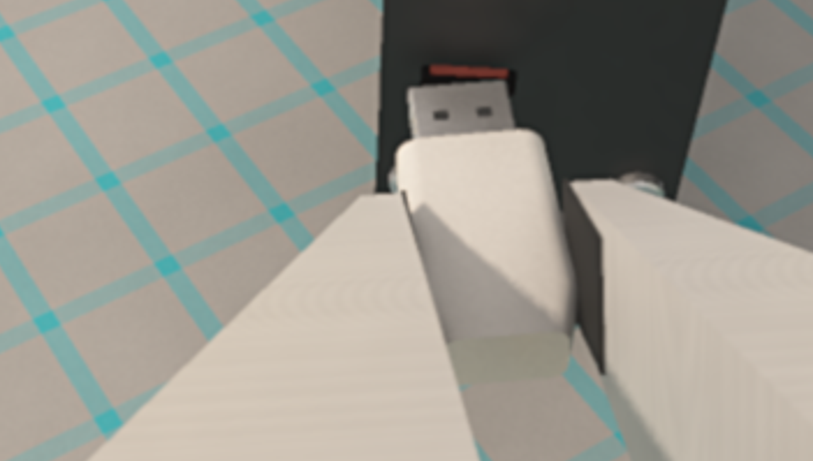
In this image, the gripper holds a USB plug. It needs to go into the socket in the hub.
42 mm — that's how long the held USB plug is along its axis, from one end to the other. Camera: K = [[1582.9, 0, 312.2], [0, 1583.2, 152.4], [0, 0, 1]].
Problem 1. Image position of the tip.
(456, 97)
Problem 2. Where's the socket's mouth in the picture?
(468, 81)
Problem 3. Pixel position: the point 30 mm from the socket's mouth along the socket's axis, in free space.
(465, 265)
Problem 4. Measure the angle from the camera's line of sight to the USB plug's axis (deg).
42°
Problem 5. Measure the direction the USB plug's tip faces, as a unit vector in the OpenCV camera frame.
[-0.06, -0.68, 0.73]
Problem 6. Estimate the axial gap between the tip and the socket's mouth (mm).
4 mm
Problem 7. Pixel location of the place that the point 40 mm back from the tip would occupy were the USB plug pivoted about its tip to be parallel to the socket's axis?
(451, 358)
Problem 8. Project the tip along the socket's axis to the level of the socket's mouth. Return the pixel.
(457, 77)
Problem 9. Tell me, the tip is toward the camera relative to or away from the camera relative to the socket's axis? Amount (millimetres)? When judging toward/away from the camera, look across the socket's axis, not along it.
toward, 1 mm
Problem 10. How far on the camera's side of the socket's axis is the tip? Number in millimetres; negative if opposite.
1
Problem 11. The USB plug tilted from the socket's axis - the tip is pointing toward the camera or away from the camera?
away
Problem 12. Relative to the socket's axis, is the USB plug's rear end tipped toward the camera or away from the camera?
toward
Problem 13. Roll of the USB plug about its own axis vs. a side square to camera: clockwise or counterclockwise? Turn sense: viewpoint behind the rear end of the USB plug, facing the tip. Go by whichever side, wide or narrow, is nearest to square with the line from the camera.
clockwise
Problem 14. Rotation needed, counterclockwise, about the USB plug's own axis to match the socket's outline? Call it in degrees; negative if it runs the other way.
-3
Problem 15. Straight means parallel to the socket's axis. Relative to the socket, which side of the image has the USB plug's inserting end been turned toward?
Left
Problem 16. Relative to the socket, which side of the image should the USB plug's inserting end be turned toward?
Right
